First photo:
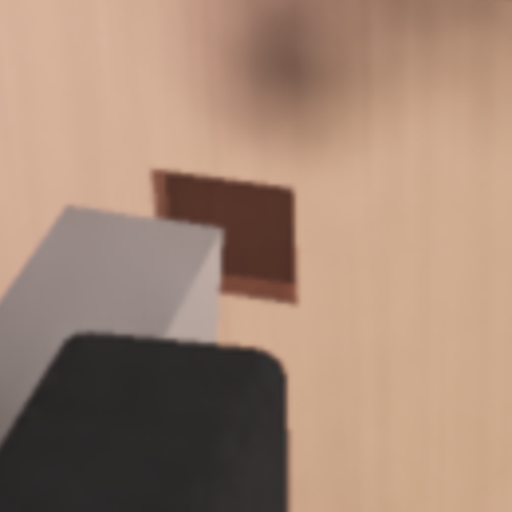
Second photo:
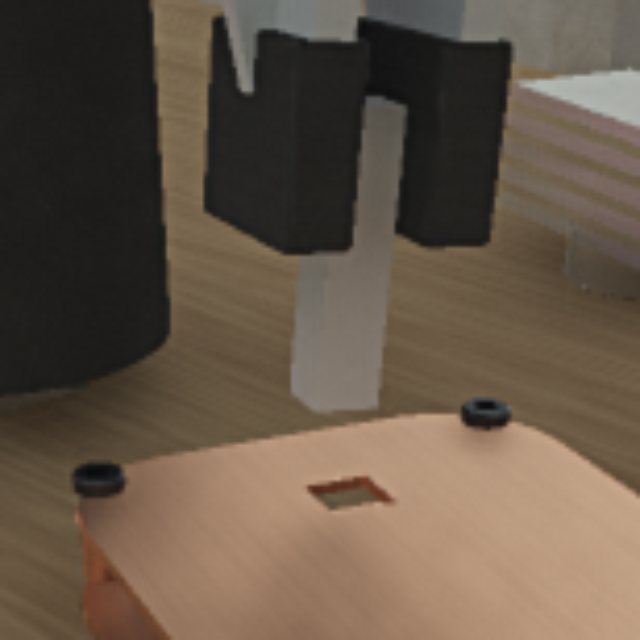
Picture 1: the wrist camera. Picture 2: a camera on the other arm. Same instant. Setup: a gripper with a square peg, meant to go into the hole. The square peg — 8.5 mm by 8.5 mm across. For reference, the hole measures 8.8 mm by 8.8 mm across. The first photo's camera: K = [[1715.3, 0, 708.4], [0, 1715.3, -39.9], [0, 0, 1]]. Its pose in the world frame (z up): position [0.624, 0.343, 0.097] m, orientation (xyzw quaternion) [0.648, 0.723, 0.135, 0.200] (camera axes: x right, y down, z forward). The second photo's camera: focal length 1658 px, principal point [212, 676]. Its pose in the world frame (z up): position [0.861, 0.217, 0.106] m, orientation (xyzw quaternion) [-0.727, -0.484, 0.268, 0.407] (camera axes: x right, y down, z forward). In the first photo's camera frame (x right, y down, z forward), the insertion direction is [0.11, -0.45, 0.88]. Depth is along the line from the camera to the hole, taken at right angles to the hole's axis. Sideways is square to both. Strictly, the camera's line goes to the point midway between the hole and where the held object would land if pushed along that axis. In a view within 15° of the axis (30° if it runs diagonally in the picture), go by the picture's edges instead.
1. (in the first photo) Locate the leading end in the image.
[142, 280]

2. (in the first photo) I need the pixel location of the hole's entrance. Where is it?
[225, 237]

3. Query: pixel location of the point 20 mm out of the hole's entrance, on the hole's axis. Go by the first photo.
[85, 468]

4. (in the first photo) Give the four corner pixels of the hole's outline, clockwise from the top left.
[151, 169], [292, 189], [296, 303], [161, 284]

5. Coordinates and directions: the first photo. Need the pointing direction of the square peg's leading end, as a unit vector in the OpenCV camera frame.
[0.04, -0.41, 0.91]

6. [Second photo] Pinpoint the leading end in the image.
[333, 399]

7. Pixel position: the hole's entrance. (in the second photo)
[349, 494]

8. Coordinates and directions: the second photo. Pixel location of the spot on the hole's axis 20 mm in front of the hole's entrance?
[357, 343]

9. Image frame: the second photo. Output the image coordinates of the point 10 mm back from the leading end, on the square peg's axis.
[339, 321]

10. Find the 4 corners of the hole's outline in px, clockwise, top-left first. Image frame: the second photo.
[303, 485], [364, 474], [396, 502], [334, 514]

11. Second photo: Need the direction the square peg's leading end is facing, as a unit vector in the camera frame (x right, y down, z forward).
[-0.05, 0.89, 0.45]

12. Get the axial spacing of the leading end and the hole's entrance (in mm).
10.9

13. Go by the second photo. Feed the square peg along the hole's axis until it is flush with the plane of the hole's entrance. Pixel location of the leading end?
[329, 478]

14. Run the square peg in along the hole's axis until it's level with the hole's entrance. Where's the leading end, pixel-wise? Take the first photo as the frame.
[215, 169]

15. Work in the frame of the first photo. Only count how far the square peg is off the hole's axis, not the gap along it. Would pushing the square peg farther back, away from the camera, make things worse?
No

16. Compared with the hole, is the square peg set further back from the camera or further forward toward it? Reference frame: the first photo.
Further forward

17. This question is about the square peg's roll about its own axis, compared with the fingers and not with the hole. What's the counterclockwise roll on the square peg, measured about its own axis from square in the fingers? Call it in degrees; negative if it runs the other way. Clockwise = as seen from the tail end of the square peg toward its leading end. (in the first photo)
-4

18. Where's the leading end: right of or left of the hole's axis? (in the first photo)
Left

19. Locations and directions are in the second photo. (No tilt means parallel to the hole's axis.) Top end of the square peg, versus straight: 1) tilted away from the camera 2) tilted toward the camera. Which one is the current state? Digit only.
1

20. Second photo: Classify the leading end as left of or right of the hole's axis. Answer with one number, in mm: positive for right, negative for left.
-2.7

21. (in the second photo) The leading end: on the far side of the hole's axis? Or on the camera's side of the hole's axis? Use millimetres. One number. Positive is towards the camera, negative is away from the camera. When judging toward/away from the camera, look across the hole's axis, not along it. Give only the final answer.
-4.3

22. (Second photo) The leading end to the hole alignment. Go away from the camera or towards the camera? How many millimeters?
4.3 mm towards
